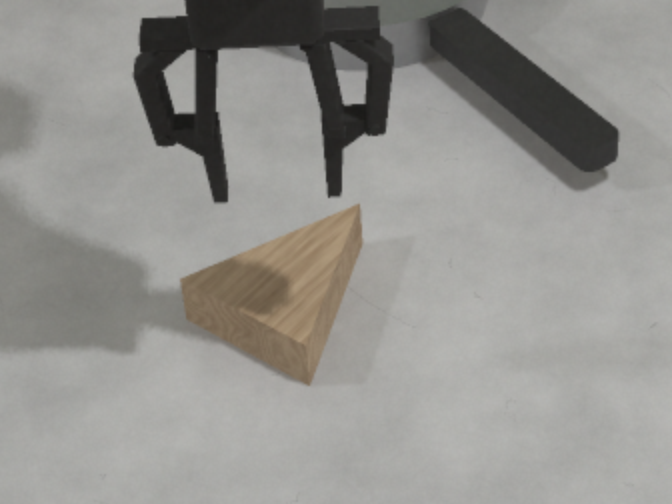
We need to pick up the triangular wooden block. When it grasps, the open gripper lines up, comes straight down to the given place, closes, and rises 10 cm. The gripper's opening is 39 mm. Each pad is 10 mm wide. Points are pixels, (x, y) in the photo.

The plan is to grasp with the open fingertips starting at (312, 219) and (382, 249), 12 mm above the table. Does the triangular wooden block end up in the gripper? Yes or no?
Yes
